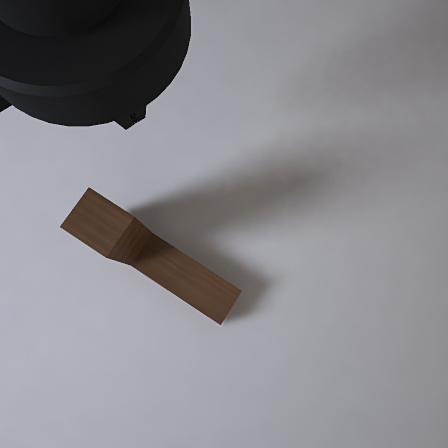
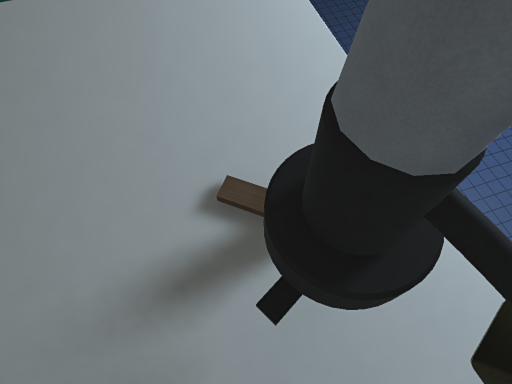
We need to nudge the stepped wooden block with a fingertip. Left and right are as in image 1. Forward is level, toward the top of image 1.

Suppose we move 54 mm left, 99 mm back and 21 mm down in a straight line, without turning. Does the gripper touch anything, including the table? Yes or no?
Yes
